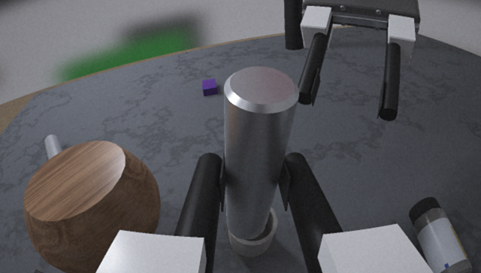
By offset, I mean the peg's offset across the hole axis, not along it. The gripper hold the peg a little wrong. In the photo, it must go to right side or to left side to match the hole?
Right side
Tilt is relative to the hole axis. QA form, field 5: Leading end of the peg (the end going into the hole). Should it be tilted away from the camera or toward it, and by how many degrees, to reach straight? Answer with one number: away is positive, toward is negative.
5°
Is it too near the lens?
Yes
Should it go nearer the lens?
No
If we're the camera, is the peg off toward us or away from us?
toward us
